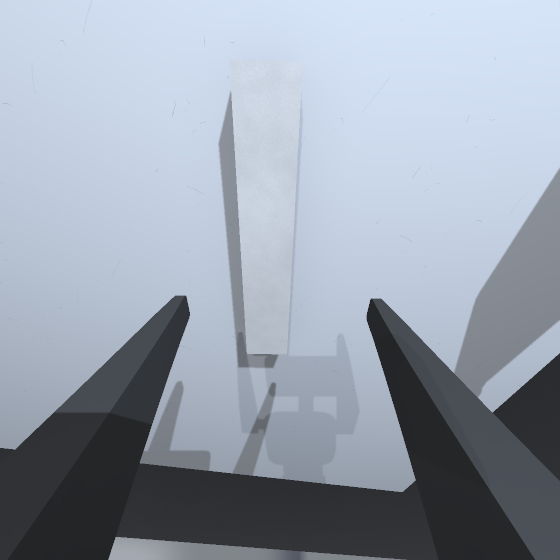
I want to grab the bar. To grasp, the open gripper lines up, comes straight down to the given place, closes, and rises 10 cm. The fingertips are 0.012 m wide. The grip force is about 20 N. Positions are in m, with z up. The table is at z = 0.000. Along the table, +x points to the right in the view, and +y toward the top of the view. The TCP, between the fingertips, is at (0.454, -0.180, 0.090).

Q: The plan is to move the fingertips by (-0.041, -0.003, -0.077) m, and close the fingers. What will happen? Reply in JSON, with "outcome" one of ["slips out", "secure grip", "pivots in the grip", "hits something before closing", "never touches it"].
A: {"outcome": "hits something before closing"}

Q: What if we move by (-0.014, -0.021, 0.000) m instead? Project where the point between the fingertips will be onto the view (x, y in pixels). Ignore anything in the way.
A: (250, 339)
